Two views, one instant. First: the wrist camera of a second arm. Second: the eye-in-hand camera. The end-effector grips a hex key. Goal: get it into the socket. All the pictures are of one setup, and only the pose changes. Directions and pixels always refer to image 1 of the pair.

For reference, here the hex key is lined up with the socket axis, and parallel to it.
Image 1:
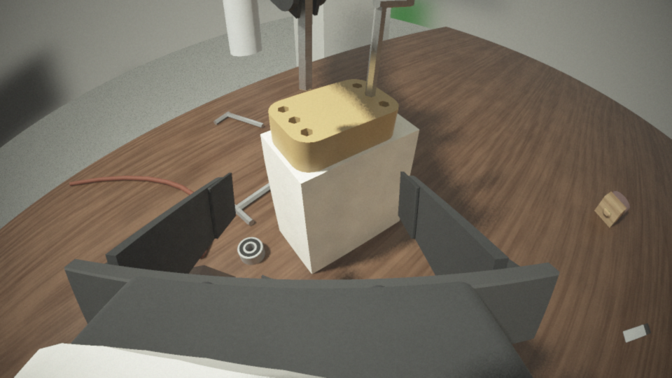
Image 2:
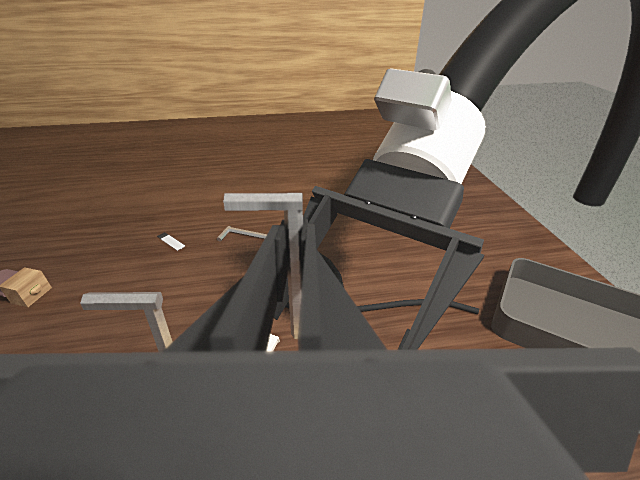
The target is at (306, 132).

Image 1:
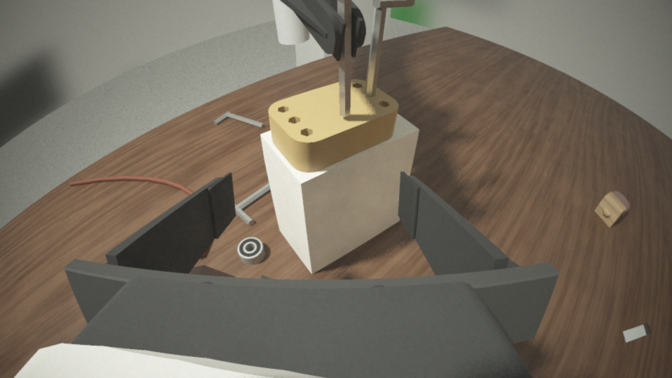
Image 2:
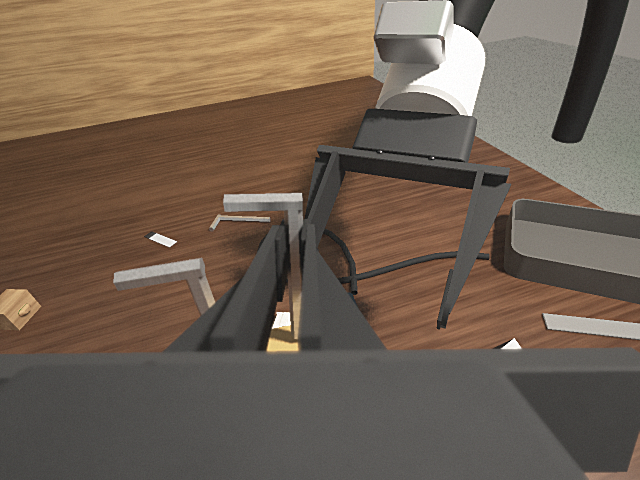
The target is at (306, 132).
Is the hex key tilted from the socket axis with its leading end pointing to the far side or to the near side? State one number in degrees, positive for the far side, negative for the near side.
4

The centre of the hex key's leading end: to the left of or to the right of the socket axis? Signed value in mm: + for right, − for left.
21.4

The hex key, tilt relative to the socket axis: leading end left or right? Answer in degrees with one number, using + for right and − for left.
4
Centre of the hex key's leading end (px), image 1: (344, 113)
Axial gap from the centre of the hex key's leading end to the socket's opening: 3.2 mm

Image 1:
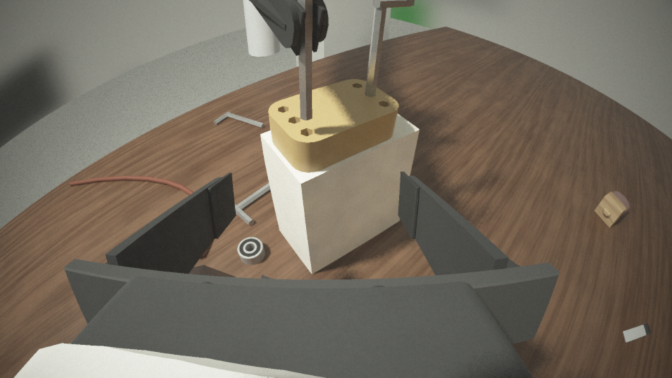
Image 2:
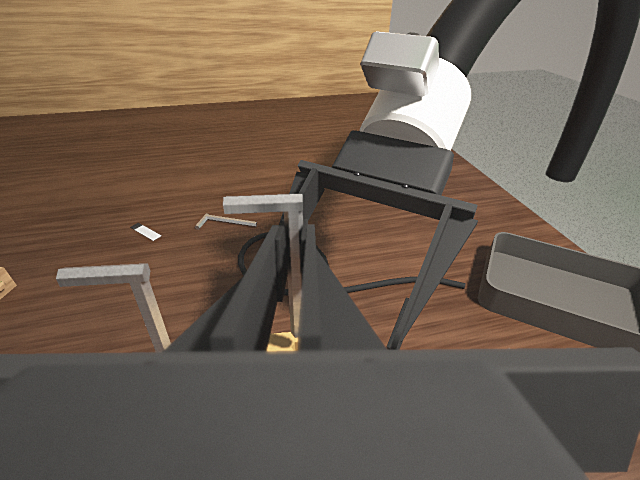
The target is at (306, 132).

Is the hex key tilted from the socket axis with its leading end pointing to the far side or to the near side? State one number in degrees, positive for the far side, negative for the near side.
0

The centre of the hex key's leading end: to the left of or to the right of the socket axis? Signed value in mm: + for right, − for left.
0.1

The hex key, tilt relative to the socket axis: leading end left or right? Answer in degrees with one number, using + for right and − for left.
0
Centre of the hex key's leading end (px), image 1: (306, 117)
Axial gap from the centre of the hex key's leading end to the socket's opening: 9.9 mm

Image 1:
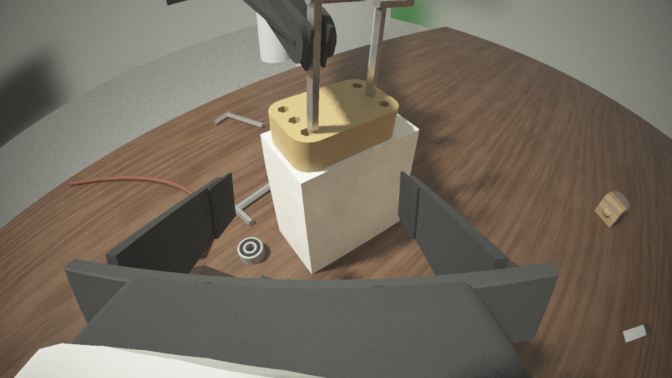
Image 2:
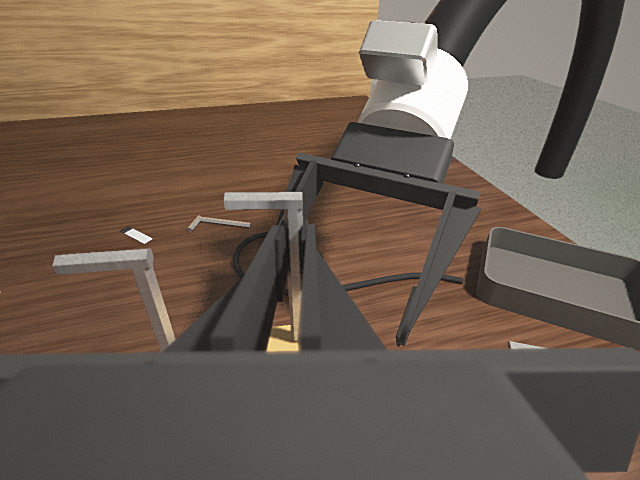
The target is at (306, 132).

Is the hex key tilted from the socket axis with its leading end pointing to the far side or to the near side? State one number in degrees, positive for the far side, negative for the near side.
1

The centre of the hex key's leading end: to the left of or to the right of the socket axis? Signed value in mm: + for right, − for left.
3.5

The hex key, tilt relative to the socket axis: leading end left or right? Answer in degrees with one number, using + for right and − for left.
-1
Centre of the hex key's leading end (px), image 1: (312, 127)
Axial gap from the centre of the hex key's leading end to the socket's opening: 1.8 mm
